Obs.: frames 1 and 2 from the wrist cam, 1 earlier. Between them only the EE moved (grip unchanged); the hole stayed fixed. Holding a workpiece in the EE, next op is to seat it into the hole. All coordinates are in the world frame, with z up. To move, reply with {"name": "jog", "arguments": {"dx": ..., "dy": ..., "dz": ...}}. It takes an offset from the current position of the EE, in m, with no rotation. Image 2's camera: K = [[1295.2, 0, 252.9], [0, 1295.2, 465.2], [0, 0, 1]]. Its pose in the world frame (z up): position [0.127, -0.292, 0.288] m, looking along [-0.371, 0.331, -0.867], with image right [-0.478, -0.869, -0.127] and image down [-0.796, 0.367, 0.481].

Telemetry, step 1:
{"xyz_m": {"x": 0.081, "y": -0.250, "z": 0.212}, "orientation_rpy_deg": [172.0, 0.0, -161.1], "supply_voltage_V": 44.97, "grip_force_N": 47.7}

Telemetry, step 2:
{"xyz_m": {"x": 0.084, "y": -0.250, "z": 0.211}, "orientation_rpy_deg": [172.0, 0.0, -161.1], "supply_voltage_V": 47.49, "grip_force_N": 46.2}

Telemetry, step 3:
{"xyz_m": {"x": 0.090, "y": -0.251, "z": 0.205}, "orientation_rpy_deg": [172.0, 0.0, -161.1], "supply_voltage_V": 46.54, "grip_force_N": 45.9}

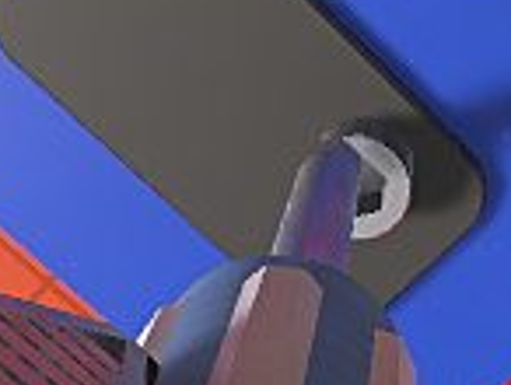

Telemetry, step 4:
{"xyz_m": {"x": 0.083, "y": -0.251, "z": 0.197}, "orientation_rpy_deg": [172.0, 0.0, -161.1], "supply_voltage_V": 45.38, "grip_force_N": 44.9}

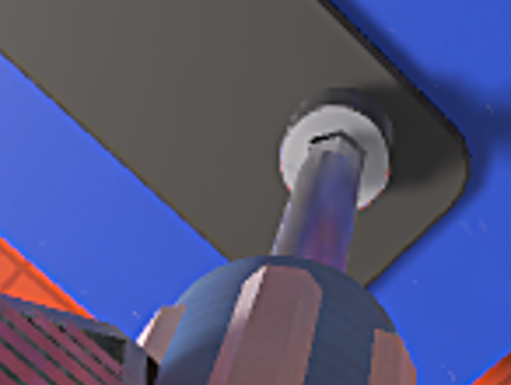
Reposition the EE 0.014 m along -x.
{"name": "jog", "arguments": {"dx": -0.014, "dy": 0.000, "dz": 0.000}}
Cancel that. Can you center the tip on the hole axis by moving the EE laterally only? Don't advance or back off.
{"name": "jog", "arguments": {"dx": 0.000, "dy": 0.000, "dz": 0.000}}
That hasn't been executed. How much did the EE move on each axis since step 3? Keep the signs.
{"x": -0.007, "y": 0.000, "z": -0.008}
